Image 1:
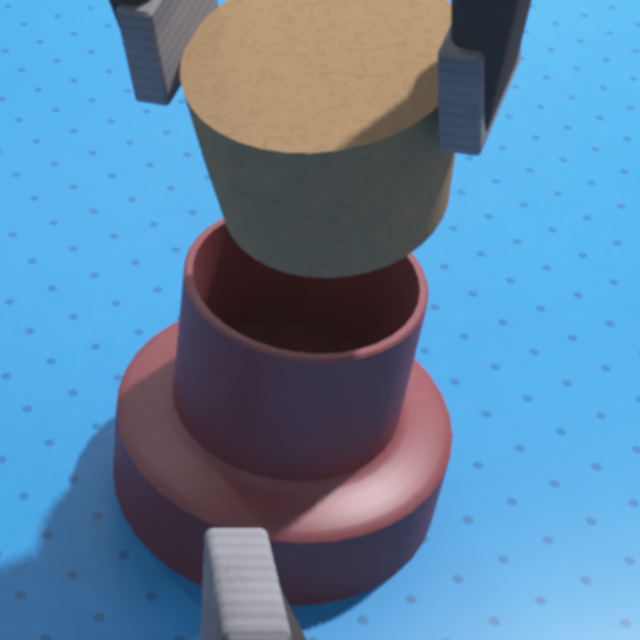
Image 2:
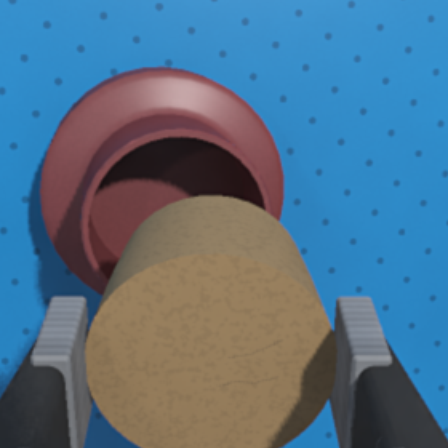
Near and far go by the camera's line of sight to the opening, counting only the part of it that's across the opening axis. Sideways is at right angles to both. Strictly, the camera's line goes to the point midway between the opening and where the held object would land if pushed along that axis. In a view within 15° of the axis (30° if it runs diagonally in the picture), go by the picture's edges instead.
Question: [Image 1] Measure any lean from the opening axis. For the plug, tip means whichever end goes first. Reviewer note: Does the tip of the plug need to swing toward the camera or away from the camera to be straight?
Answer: The tip needs to swing 9° toward the camera.
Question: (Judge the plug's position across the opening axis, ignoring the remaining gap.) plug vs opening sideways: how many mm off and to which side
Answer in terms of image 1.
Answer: 2.1 mm, right
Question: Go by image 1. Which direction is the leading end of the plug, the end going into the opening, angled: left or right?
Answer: right
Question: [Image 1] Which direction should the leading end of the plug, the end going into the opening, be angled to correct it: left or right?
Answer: left
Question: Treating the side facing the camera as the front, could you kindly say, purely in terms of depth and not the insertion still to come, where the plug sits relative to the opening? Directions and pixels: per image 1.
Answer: In front of it
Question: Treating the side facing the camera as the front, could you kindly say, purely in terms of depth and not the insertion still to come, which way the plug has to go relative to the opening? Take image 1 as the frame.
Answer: Toward the back
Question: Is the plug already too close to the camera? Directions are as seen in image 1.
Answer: Yes
